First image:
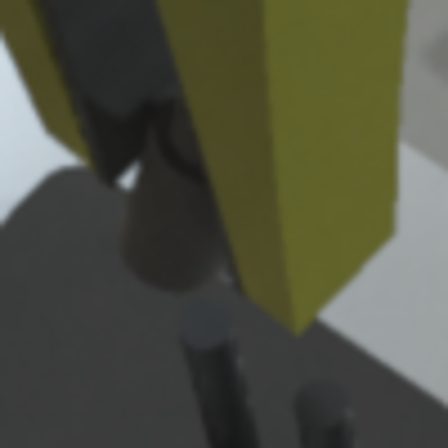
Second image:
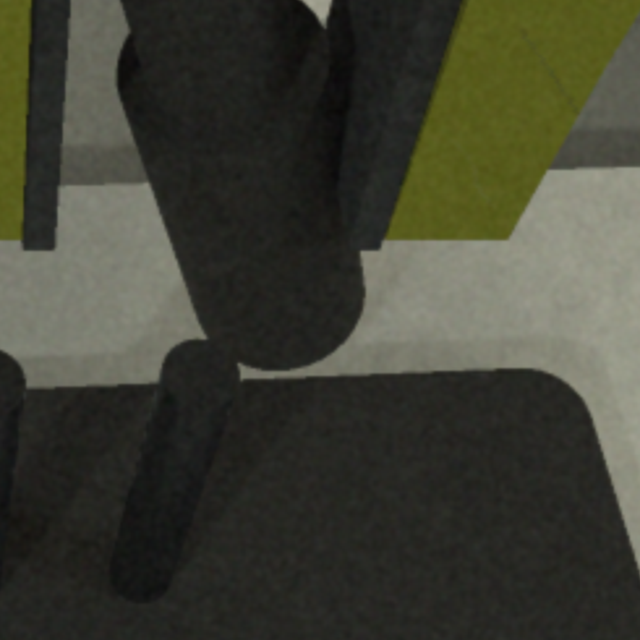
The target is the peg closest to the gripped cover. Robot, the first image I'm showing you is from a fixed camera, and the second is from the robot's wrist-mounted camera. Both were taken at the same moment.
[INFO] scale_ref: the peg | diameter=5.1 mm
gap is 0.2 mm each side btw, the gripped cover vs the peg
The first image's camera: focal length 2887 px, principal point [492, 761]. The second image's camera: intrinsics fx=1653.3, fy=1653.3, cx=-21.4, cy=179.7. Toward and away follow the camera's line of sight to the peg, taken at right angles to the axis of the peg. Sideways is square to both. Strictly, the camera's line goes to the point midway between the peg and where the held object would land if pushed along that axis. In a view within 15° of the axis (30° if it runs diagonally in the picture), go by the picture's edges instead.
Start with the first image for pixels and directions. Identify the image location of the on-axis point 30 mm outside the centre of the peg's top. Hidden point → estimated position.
[162, 150]
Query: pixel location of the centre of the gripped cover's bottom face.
[172, 241]
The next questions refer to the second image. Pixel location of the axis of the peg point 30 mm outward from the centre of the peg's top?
[289, 85]
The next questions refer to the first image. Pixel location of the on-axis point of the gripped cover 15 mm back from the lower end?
[196, 176]
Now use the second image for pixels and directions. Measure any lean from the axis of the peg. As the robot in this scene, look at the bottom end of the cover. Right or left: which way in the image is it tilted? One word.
right
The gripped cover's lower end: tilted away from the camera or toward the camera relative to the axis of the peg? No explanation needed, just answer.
away
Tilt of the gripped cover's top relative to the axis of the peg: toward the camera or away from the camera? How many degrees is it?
toward, 10°
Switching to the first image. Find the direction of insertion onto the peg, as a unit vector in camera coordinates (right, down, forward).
[0.03, 0.35, 0.94]
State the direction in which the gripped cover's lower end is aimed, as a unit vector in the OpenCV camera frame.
[-0.24, 0.20, 0.95]
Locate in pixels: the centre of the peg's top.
[205, 324]
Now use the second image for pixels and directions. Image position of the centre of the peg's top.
[201, 373]
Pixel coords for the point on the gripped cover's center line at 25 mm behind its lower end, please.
[220, 59]
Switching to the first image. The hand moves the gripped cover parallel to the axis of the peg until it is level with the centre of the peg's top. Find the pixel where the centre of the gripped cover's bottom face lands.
[187, 301]
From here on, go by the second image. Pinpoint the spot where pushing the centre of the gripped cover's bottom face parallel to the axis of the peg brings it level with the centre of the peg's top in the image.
[247, 383]
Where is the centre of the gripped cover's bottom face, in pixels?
[279, 295]
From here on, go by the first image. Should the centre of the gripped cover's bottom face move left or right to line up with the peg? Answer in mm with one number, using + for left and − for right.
-1
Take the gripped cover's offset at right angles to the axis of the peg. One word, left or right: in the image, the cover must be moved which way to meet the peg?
right
